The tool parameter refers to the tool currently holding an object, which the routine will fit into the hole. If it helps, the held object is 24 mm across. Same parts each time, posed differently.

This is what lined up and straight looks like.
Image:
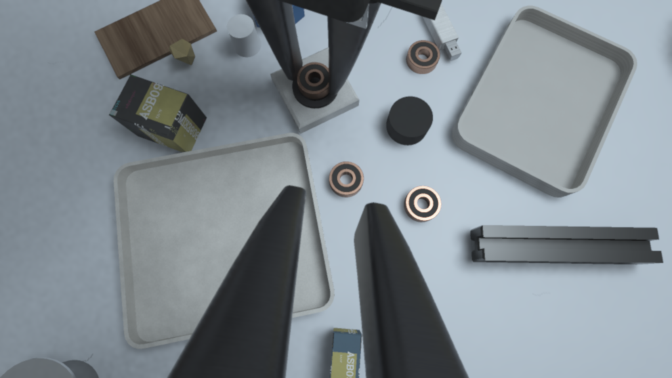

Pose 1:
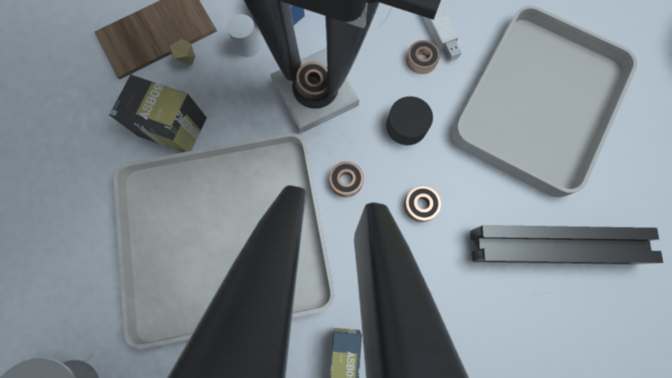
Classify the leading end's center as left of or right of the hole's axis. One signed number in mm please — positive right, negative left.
-2

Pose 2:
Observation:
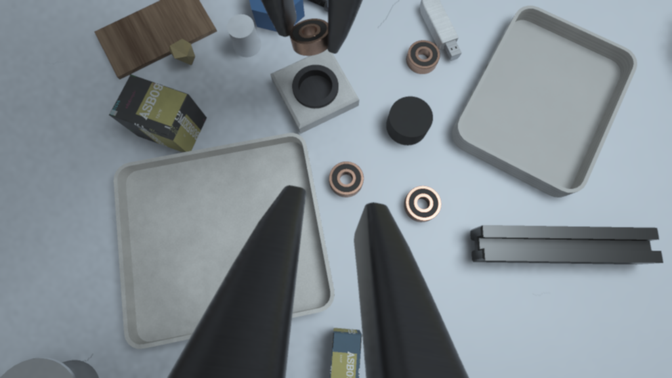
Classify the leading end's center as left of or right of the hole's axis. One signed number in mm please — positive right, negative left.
+1
